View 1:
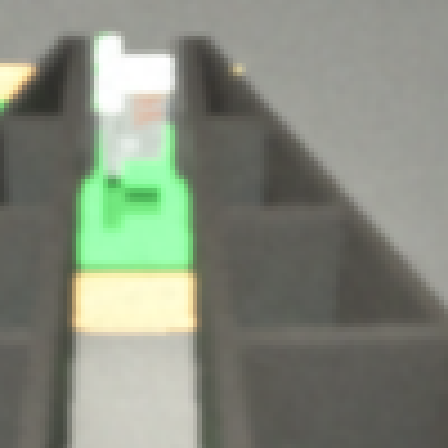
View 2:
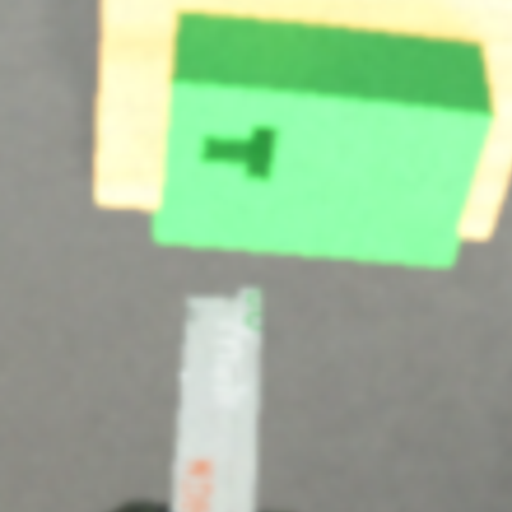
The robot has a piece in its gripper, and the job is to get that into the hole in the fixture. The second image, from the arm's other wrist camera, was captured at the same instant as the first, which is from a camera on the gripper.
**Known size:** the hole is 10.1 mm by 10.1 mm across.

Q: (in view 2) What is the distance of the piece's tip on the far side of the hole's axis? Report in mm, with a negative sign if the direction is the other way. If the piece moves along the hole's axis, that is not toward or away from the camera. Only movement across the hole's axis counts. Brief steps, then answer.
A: Tip at (223, 307), hole at (238, 151)
Gap along the axis ≈ 25.5 mm
Pushed straight in, it lands at (228, 172)
Its miss has a component of 20.9 px farther from the camera
Scale that way ≈ 5.3 px/mm
Offset = 20.9 / 5.3 = 3.9 mm
Answer: 3.9
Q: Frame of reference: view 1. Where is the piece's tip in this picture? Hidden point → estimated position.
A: (134, 149)
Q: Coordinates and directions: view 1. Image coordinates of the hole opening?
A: (131, 201)
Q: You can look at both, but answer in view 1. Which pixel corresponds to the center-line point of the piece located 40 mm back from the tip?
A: (134, 85)
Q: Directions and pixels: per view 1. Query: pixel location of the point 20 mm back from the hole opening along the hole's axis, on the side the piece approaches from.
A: (128, 181)
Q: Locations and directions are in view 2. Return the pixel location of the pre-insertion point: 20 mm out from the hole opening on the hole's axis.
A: (234, 255)
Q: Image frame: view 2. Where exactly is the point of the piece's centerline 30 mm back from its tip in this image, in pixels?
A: (211, 505)
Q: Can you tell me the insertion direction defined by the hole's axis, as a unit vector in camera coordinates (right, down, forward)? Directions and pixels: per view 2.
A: [-0.02, -0.84, 0.54]
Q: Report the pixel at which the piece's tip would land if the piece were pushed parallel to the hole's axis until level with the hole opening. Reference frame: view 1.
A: (137, 178)
